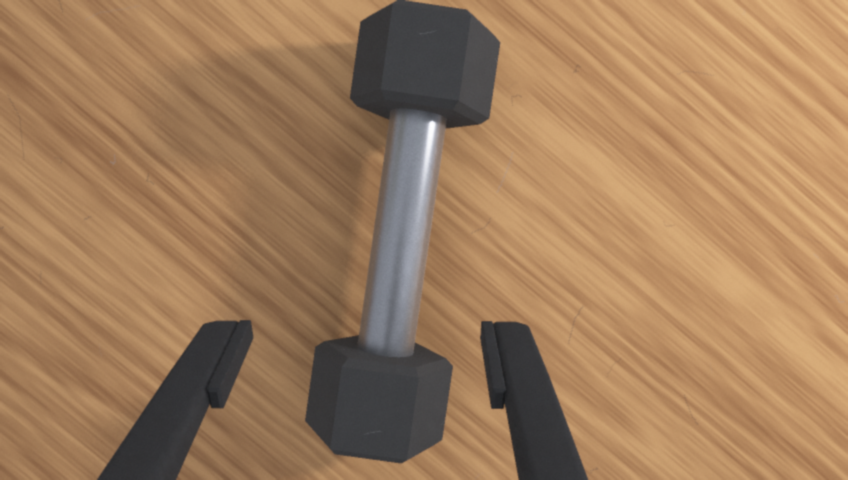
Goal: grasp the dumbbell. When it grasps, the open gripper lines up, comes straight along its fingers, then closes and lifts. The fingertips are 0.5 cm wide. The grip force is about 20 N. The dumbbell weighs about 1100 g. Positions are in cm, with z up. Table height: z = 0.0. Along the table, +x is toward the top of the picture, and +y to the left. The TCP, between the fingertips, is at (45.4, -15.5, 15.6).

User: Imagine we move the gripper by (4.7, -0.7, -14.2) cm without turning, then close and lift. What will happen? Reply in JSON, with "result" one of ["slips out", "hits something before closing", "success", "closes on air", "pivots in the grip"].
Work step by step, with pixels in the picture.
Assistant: Open fingertips: (359, 163) and (461, 164)
Their height above the table: 1.4 cm
Way in: clear.
The fingers overlap it by 2.7 cm from their tips.
Width at the pads: 2.4 cm
Once gripped, the pads press on it about 10° from head-on.
Weight: about 1100 g
Center of mass: (401, 233)
That's more twist than the pads can resist.
Answer: {"result": "pivots in the grip"}

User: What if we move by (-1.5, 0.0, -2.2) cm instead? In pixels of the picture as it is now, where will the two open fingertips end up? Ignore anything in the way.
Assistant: (280, 375) and (470, 375)

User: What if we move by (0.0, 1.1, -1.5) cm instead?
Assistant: (222, 316) and (423, 316)

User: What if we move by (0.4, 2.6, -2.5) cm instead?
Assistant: (175, 293) and (362, 294)

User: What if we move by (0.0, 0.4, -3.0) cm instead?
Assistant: (269, 306) and (449, 307)
